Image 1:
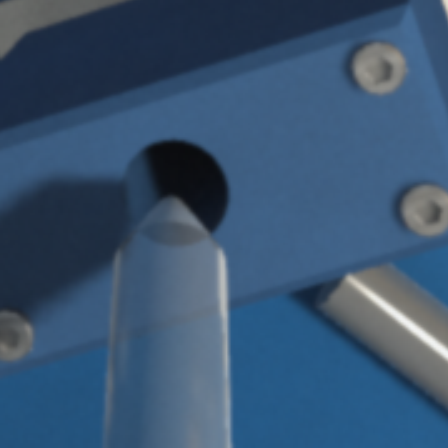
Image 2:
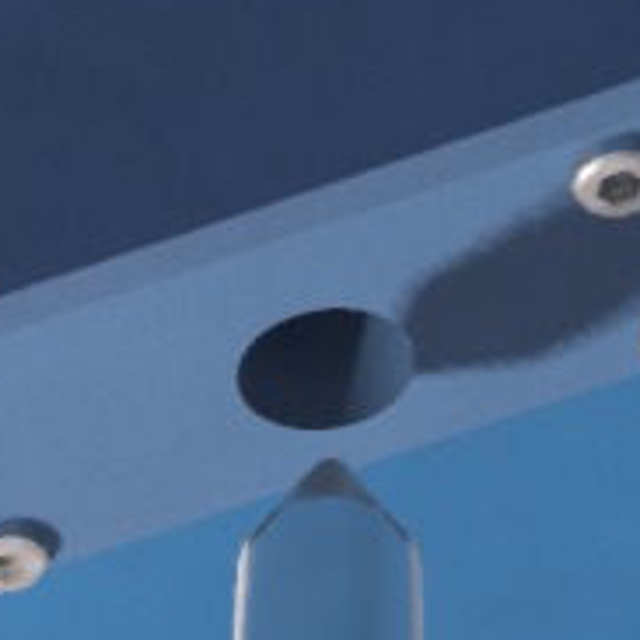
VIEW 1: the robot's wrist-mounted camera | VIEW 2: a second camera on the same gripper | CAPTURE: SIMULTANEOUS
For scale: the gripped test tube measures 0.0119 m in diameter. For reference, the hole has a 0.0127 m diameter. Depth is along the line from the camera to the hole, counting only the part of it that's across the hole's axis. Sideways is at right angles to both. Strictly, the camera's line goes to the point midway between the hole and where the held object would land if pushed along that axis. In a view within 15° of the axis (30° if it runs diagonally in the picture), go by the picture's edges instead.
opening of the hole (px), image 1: (174, 193)
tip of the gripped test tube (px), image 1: (170, 208)
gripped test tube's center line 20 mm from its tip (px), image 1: (168, 327)
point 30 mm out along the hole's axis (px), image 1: (134, 290)
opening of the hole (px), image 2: (326, 370)
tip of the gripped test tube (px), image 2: (331, 477)
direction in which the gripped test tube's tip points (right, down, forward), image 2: [-0.01, -0.34, 0.94]
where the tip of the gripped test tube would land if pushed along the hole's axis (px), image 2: (317, 381)
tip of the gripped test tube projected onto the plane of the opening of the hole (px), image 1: (180, 184)
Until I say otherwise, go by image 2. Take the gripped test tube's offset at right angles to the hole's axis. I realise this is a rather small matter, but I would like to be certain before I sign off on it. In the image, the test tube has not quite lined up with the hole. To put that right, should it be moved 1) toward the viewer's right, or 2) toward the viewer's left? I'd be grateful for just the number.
1
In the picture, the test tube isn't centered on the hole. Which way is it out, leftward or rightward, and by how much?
Leftward, 0.8 mm
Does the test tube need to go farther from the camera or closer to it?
Closer to the camera, by 1.0 mm.
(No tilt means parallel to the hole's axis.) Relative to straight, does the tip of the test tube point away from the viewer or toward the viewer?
away
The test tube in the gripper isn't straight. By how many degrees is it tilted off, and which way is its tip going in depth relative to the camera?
17°, tip away from the camera
